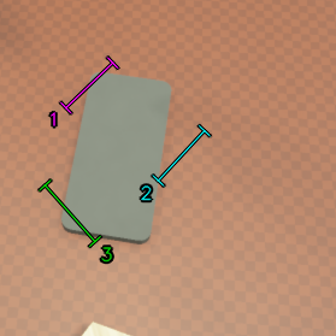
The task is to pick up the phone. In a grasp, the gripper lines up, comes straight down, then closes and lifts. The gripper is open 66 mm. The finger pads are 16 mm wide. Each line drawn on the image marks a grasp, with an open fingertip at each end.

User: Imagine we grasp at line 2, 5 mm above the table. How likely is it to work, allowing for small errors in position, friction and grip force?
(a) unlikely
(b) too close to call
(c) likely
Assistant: a
